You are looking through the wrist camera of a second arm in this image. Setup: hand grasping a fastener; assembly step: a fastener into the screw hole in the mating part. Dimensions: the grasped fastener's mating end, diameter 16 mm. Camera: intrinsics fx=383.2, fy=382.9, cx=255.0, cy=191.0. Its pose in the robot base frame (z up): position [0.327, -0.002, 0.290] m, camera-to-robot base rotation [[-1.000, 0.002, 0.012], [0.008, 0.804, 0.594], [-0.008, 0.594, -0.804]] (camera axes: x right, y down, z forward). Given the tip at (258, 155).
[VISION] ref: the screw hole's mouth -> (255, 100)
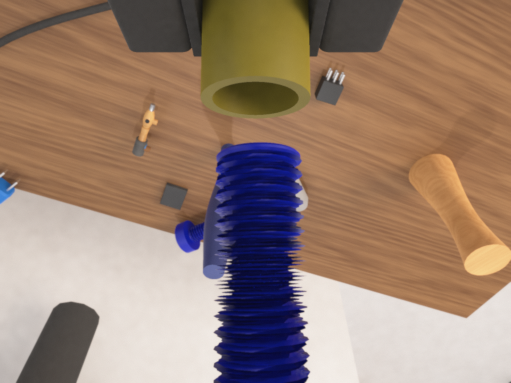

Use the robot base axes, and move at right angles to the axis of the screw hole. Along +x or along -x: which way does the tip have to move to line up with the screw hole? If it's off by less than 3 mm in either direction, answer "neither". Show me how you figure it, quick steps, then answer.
Move right ≈ -0.5 mm, along [-1.00, 0.01, -0.01]
Move farther from the camera ≈ 3.4 mm, along [0.01, 0.71, -0.71]
x: -0.5 × -1.0 + 3.4 × 0.01 = 0.5 mm
Final answer: neither

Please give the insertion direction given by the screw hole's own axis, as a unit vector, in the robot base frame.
[0.00, -0.71, -0.71]

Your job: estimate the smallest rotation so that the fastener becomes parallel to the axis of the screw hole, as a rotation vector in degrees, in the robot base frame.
[-4, 1, -1]

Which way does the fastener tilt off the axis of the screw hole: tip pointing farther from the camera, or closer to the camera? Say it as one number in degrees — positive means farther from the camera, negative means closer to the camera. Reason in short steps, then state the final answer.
If it were straight, the fastener would be seen about 76° from end-on
It's seen about 73° from end-on
Its back end leans 76 - 73 = 3° closer to the camera, so its tip points farther from the camera
Final answer: 3

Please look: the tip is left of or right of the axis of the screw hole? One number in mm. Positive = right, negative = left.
0.5

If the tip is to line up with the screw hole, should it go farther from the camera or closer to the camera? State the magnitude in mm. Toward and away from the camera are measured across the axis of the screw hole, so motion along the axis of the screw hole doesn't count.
Farther, 3.4 mm
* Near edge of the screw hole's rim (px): (255, 81)
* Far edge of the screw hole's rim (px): (255, 115)
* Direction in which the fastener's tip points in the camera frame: [-0.01, -0.98, 0.21]
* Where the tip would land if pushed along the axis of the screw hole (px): (258, 93)
